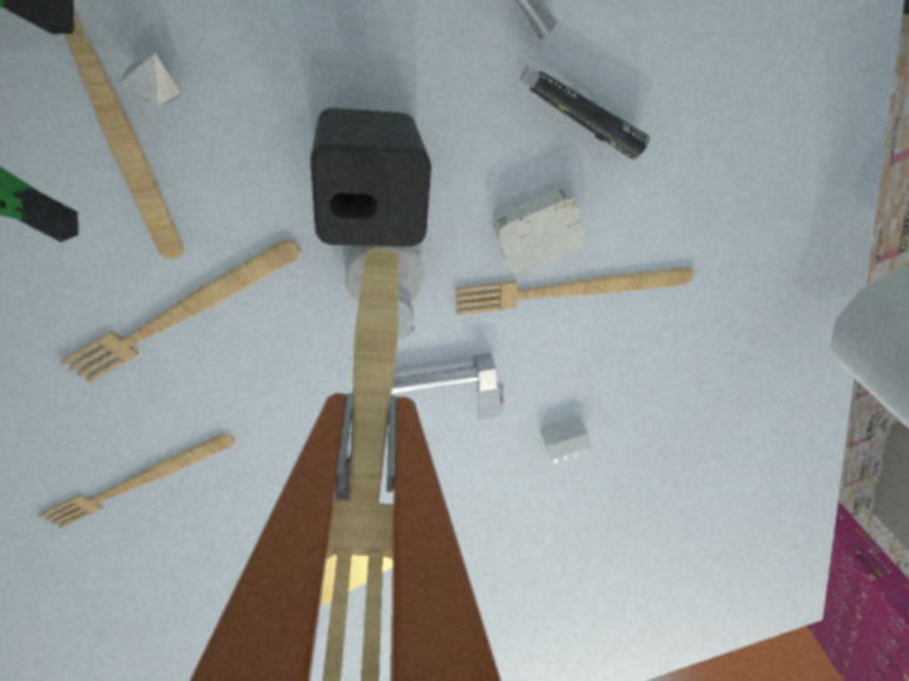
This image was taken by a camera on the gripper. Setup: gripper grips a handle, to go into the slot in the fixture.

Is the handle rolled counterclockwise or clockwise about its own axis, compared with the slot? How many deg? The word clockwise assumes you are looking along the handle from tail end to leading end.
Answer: 7° clockwise

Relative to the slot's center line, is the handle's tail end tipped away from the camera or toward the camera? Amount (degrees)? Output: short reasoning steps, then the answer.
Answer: If it were straight, the handle would be seen about 27° from end-on
It's seen about 24° from end-on
Its tail end leans 27 - 24 = 3° toward the camera, so its leading end points away from the camera
=> 3° toward

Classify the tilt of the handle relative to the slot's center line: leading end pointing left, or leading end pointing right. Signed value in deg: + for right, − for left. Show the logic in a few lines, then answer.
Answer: Leading end at (382, 251)
50 mm back along its center line: (377, 320)
If it were straight, that would be at (391, 327)
The difference has a component of 13.3 px left
At about 3.32 px/mm, that's 13.3 / 3.32 = 4.0 mm
Its tail end leans asin(4.0 / 50) = 5° that way, so its leading end points right
=> 5

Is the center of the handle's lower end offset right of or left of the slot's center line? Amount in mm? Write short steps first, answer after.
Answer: Leading end at (382, 251), slot at (353, 206)
Gap along the axis ≈ 22.0 mm
Pushed straight in, it lands at (379, 227)
Its miss has a component of 24.5 px right
Scale that way ≈ 2.47 px/mm
Offset = 24.5 / 2.47 = 9.9 mm
=> 9.9 mm right

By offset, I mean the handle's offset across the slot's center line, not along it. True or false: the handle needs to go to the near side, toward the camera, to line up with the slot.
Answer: True

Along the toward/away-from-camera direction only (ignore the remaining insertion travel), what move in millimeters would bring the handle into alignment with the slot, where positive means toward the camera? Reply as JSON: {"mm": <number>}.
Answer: {"mm": 9.6}

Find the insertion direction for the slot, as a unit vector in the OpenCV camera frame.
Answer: [-0.16, -0.60, 0.78]

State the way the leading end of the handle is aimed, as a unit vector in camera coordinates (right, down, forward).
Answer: [-0.09, -0.56, 0.82]
